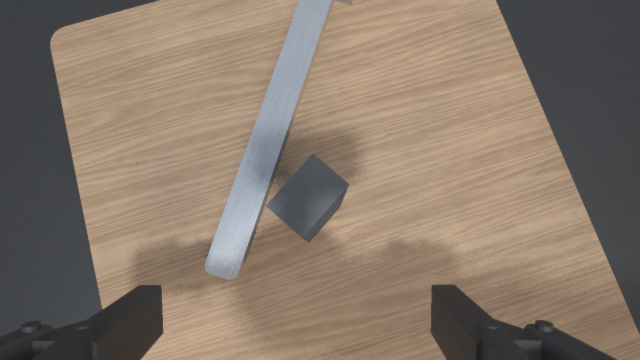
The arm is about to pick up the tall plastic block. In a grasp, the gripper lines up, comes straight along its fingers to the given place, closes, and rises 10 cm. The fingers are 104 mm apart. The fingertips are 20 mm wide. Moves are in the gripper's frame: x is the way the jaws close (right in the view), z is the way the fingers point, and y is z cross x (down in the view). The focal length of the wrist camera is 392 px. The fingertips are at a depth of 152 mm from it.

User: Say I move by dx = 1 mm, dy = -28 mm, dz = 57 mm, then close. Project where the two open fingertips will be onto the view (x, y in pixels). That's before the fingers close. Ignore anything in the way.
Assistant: (206, 214) and (404, 214)

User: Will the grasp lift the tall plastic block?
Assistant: Yes.
